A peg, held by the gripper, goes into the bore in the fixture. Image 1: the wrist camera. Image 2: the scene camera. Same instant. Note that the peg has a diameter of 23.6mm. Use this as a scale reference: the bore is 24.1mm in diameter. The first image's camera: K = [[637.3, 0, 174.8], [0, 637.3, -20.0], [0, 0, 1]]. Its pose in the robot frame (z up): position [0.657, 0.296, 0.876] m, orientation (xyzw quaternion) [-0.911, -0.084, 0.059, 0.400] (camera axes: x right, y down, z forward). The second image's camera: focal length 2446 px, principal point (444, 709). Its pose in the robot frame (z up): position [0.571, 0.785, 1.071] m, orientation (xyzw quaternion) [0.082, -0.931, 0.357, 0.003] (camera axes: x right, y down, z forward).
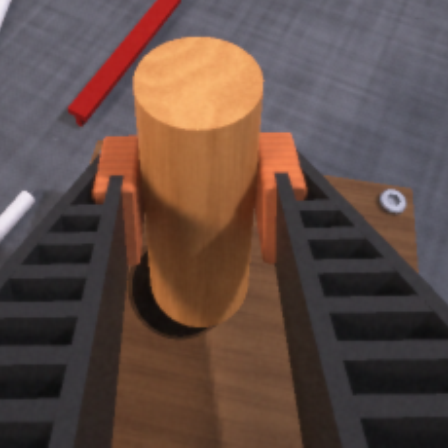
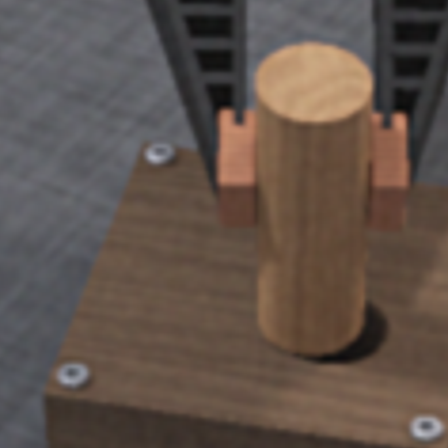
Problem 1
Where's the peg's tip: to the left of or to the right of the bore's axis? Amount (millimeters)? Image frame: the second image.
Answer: Left, 4.7 mm
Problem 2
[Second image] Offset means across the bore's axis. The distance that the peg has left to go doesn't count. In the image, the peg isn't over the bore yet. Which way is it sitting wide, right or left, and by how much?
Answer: Left, 4.7 mm
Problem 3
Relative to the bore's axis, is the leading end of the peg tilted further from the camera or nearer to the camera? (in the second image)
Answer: Further
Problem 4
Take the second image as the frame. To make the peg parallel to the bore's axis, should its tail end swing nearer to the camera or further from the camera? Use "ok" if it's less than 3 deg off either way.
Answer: Further
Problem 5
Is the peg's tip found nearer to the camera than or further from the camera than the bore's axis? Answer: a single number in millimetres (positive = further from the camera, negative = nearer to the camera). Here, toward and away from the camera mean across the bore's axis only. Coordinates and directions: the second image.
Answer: 0.0
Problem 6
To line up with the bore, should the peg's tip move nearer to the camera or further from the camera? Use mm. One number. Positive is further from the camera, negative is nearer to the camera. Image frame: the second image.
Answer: 0.0
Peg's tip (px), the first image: (199, 277)
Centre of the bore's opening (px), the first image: (180, 282)
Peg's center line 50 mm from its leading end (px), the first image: (198, 140)
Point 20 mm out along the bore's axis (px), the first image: (177, 244)
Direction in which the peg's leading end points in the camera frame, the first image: [0.03, 0.81, 0.59]
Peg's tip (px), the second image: (310, 316)
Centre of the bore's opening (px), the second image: (331, 327)
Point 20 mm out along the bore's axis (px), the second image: (333, 256)
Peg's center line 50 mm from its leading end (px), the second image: (312, 145)
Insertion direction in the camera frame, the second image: [-0.06, 0.66, 0.75]
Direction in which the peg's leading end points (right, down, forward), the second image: [-0.05, 0.58, 0.82]
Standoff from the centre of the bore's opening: 2.9 mm
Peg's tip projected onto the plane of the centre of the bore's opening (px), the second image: (310, 326)
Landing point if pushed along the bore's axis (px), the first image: (199, 282)
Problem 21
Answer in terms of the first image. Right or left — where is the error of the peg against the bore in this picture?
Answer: Right
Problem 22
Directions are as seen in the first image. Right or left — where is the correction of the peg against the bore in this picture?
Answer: Left
